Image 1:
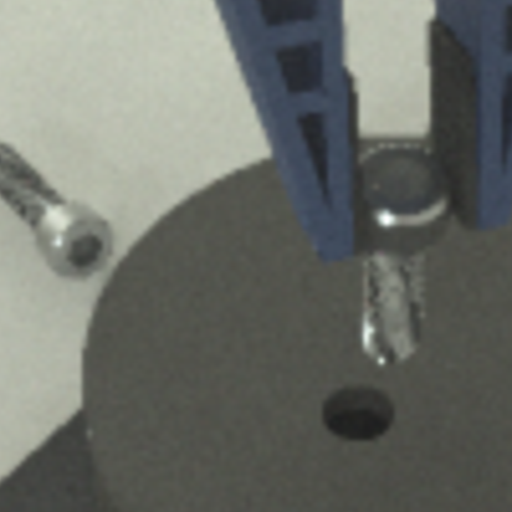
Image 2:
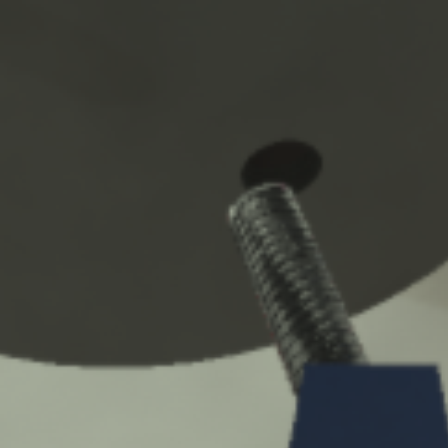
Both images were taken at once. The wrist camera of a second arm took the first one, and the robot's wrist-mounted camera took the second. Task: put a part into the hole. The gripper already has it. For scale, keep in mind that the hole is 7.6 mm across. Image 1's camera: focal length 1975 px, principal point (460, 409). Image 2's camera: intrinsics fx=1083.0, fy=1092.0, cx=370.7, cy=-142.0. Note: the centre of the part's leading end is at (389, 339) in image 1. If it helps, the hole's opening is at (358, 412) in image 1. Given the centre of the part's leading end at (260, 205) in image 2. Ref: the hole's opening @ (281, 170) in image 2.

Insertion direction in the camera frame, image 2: [-0.24, -0.53, 0.81]
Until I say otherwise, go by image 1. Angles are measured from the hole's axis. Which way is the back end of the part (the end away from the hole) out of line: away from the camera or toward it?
Toward it
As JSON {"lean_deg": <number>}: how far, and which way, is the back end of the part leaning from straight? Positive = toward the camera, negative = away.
{"lean_deg": 10}
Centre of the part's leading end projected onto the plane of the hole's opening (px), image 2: (248, 144)
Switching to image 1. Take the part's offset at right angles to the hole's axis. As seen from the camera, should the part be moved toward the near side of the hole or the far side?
near
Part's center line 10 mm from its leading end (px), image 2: (302, 306)
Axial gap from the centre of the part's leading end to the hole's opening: 6.8 mm
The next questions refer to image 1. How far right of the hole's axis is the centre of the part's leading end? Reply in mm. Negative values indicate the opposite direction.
2.9
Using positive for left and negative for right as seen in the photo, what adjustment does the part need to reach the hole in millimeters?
+2.9 mm
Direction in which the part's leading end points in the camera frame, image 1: [-0.08, 0.52, 0.85]
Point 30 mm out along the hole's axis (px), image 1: (362, 196)
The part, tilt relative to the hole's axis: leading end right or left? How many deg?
Left, 1°
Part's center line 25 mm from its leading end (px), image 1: (401, 187)
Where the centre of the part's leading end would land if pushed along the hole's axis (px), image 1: (387, 384)
